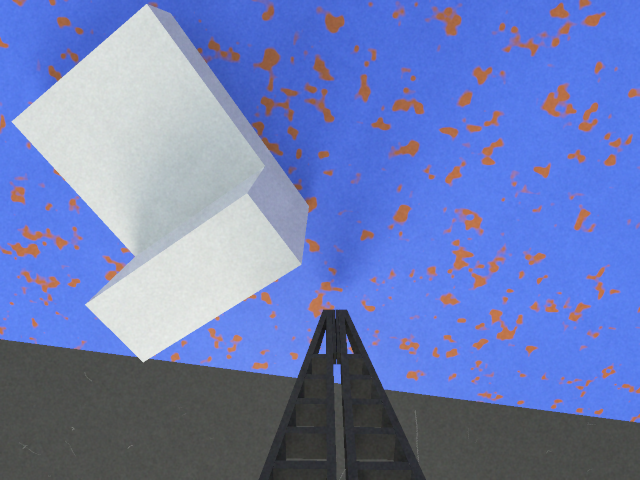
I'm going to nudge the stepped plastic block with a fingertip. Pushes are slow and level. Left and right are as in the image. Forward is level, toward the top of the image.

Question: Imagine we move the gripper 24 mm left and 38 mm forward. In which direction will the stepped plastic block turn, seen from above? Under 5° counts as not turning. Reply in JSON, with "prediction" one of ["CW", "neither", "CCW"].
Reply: {"prediction": "CCW"}

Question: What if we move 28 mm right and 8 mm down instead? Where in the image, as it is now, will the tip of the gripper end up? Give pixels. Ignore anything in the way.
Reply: (410, 303)
